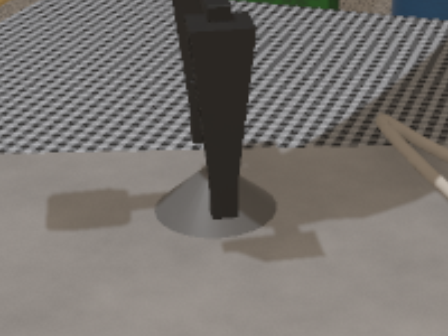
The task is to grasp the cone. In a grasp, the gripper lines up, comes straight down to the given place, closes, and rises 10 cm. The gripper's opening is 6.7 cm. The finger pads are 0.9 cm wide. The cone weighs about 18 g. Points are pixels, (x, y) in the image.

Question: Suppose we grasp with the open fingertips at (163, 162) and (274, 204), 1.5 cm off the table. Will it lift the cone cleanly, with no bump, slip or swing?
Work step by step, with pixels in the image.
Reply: Way in: clear.
The fingers overlap it by 0.7 cm from their tips.
They meet a corner or a slope.
That's too steep for friction to hold.
Answer: No
